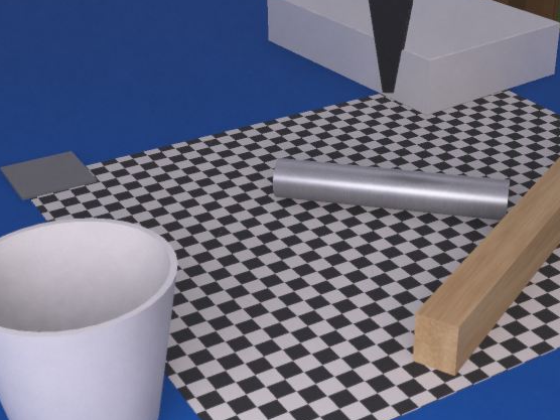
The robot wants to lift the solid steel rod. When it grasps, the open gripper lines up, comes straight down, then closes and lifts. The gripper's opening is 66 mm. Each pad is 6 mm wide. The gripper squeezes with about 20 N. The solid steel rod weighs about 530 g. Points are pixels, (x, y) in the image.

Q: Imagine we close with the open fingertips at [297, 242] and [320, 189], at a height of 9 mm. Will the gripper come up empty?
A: Yes.
